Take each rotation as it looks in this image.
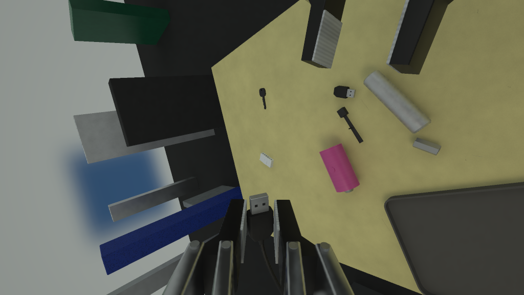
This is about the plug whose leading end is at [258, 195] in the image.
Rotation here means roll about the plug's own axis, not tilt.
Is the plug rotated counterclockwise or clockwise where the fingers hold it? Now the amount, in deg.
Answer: Counterclockwise, 17.8°
